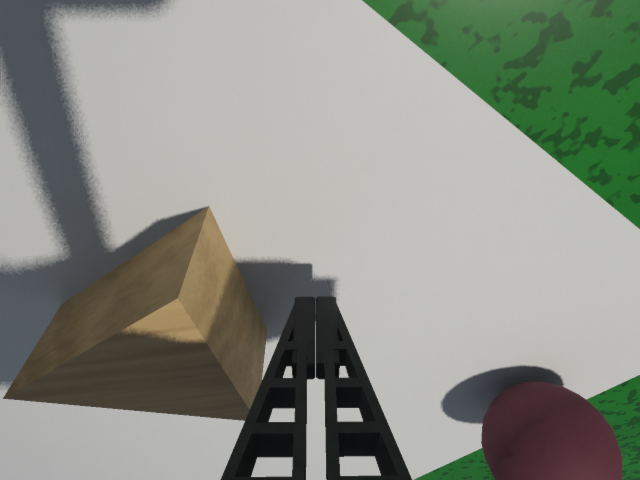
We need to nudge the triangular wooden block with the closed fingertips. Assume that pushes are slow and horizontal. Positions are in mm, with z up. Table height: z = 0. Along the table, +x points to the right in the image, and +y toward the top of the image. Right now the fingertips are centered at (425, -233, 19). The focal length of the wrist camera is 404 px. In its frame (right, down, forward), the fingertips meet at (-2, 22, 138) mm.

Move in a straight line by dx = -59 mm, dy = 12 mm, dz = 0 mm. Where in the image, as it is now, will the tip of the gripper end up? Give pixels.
(132, 280)

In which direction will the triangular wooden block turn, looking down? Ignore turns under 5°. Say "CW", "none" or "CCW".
CCW

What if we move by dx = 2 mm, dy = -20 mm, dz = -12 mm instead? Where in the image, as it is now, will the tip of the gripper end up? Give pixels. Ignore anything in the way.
(321, 313)

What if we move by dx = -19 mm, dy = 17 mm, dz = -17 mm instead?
(260, 234)
